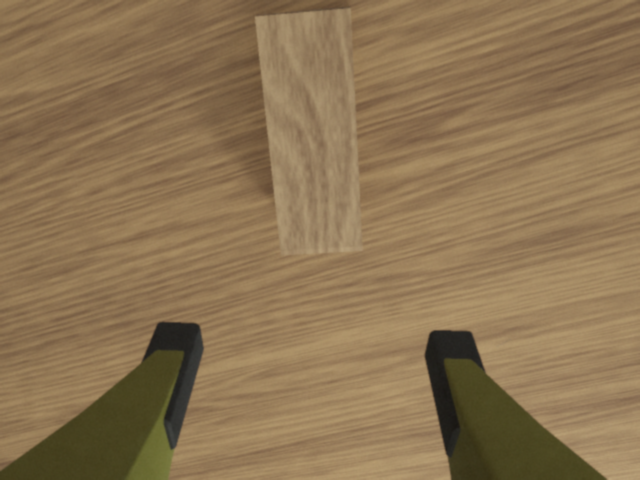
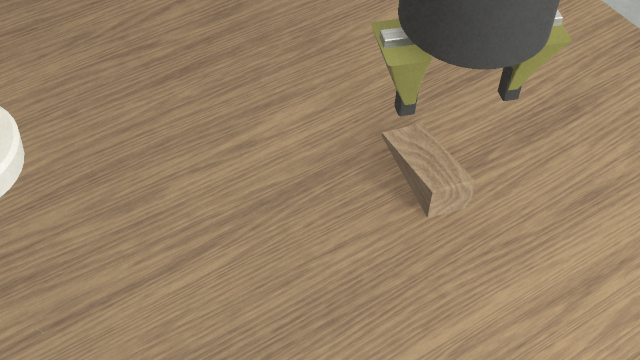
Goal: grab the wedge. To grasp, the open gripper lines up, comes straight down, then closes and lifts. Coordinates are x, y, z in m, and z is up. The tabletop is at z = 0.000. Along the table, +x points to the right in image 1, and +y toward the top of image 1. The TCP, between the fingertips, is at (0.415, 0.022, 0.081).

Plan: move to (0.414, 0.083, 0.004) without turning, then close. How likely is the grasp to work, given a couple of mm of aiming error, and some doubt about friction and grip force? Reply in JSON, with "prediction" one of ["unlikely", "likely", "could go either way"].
{"prediction": "could go either way"}

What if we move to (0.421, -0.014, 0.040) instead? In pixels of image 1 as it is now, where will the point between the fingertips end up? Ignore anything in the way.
(336, 323)
